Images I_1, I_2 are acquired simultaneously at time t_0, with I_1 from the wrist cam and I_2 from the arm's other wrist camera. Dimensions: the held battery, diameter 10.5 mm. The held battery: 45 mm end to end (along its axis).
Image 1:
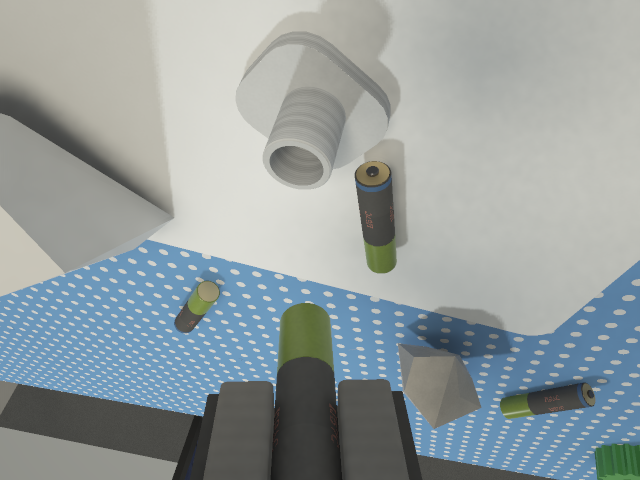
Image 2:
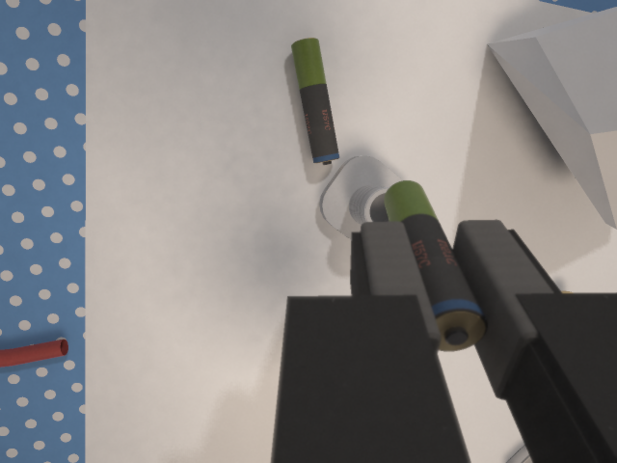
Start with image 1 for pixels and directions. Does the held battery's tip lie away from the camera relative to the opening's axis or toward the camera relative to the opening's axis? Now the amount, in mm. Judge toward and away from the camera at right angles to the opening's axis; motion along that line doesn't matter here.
Away, 6.2 mm
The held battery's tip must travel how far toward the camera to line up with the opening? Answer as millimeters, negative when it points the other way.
6.2
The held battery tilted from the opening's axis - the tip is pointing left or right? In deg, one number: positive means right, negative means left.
-7.6
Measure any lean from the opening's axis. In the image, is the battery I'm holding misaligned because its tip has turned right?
No
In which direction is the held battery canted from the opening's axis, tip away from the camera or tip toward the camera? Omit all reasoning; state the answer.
Away
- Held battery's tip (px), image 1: (305,322)
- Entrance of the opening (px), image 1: (296,166)
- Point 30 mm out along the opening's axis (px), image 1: (261,271)
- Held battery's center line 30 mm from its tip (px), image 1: (306,443)
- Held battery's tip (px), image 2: (404,197)
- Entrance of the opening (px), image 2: (387,211)
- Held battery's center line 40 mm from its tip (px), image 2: (447,314)
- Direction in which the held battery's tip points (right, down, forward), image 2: [0.02, -0.57, 0.82]
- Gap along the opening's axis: 35.3 mm
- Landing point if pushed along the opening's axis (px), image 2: (359,189)
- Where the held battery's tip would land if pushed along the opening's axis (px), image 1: (337,196)
